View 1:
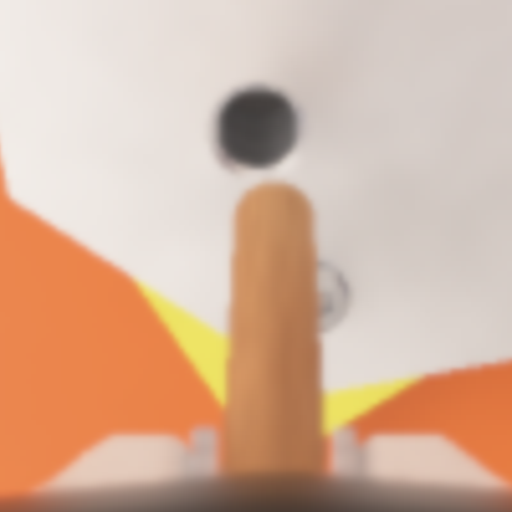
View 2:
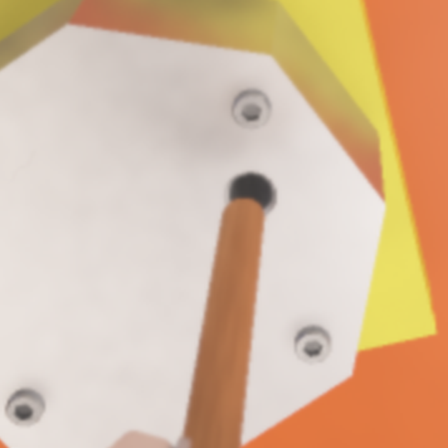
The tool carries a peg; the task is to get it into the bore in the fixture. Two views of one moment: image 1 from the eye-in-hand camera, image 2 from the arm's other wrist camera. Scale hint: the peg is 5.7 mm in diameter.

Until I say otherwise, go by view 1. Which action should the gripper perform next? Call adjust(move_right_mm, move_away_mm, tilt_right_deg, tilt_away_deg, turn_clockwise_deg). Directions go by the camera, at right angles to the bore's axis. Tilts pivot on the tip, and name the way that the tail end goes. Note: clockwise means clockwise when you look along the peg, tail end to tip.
adjust(-1.2, -2.9, 0, 0, 0)
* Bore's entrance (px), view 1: (258, 131)
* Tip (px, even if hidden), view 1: (274, 217)
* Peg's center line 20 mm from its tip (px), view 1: (274, 323)
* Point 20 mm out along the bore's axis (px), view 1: (256, 219)
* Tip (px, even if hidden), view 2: (243, 216)
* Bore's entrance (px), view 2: (250, 196)
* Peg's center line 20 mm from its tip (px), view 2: (230, 304)
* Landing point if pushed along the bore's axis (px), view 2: (249, 176)
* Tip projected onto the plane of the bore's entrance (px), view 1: (273, 168)
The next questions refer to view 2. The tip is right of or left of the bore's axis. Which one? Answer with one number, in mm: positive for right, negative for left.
-0.6
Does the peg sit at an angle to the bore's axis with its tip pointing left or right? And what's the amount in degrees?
0°
